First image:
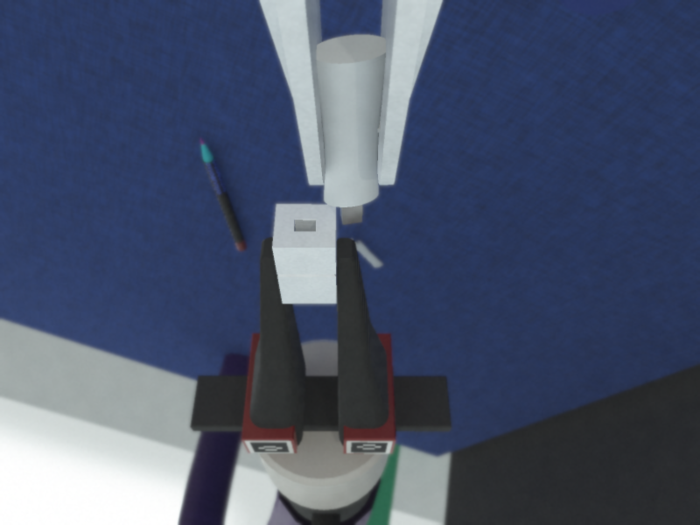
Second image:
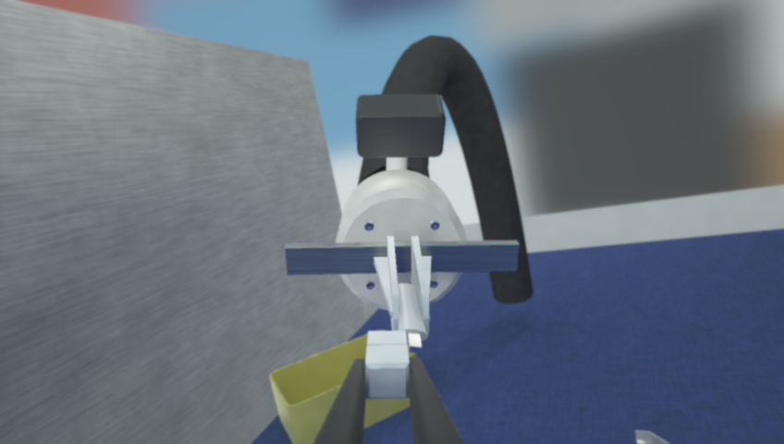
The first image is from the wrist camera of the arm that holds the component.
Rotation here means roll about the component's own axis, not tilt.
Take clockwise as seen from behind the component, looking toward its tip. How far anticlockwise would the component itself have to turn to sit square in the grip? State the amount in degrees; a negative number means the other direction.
-9
